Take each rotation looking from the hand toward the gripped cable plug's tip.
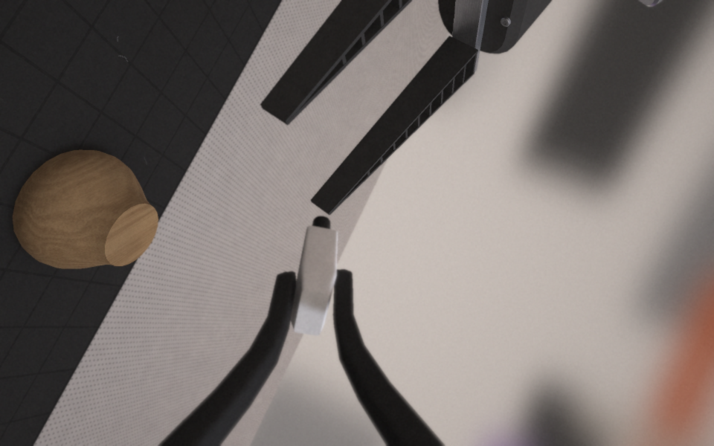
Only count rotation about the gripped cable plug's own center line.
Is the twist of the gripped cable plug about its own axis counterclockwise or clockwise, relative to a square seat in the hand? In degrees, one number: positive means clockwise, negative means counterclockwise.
15
